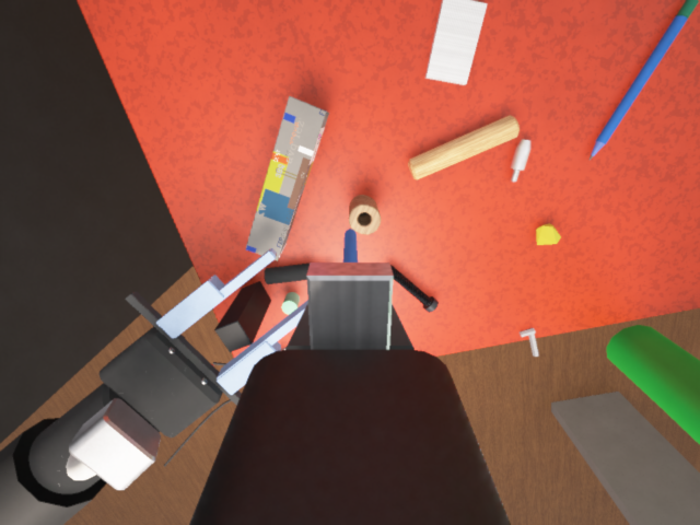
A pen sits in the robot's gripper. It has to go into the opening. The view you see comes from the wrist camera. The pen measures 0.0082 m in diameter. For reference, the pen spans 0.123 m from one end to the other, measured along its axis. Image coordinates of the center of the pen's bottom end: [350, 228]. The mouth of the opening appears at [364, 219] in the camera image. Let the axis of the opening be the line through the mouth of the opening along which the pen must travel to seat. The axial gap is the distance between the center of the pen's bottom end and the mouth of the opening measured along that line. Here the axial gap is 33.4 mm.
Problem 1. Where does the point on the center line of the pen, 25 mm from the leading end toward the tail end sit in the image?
[350, 239]
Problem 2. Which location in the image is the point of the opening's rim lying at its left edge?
[357, 219]
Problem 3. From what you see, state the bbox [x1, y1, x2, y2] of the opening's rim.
[357, 212, 371, 226]
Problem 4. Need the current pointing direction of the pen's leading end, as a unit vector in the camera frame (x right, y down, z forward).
[0.00, -0.38, 0.92]
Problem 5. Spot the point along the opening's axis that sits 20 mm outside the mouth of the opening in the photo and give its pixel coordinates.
[365, 226]
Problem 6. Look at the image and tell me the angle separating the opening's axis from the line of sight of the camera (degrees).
15
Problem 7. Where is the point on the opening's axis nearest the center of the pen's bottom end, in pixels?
[366, 231]
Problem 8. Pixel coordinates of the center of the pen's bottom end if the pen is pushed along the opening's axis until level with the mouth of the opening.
[350, 216]
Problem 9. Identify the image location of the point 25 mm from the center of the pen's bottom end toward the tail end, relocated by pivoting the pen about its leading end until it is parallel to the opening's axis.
[350, 239]
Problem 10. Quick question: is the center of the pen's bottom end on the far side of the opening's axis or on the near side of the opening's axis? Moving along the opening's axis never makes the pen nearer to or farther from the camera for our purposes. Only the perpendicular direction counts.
near side
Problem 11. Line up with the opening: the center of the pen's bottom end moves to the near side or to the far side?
far side
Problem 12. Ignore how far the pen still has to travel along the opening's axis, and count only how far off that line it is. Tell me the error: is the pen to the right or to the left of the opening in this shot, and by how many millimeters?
To the left, 11 millimeters
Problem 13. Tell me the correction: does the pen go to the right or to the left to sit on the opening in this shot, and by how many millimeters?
To the right, 11 millimeters
